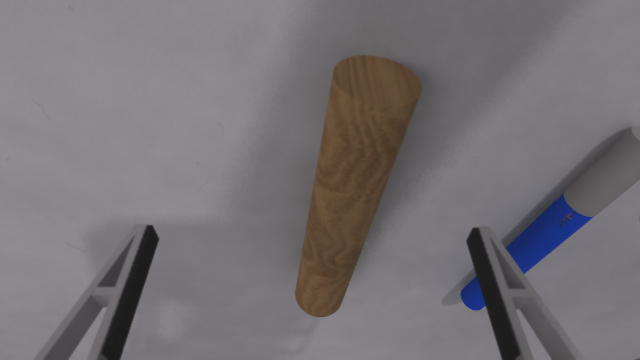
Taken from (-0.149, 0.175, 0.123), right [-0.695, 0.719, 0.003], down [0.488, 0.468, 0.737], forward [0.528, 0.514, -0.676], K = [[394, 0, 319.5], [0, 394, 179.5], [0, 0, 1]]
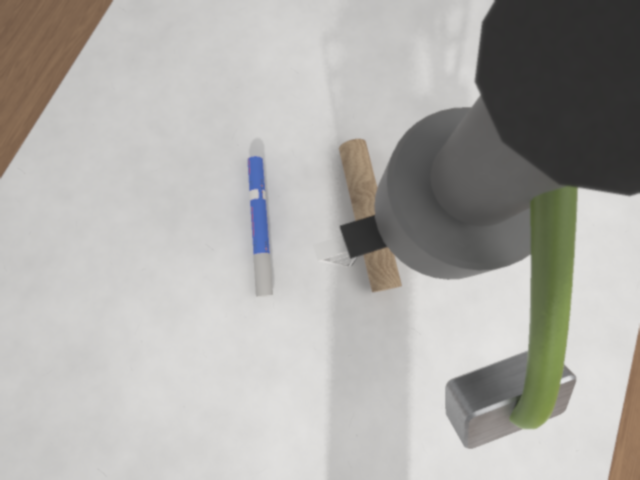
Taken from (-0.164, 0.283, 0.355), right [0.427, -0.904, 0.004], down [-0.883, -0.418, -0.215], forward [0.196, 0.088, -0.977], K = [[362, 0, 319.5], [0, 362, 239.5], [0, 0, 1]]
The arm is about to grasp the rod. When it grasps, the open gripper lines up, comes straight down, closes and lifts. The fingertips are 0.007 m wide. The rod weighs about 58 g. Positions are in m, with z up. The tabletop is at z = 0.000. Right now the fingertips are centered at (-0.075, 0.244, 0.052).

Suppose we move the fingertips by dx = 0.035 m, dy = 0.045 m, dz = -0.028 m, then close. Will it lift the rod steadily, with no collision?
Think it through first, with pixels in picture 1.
Open fingertips: (227, 251) and (437, 253)
Their height above the table: 0.025 m
Way in: clear.
The fingers overlap it by 0.004 m from their tips.
They meet a corner or a slope.
That's too steep for friction to hold.
Answer: No

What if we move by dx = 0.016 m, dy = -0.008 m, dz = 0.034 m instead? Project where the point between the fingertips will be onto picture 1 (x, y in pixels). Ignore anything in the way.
(247, 353)

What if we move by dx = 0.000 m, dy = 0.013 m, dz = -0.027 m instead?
(340, 187)

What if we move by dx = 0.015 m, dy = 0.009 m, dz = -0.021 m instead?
(303, 211)

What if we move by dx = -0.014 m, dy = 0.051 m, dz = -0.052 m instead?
(417, 168)

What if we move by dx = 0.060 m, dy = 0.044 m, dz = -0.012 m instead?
(294, 301)

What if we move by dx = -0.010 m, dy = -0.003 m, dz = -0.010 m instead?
(329, 189)

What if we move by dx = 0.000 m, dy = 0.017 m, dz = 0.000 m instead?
(351, 253)
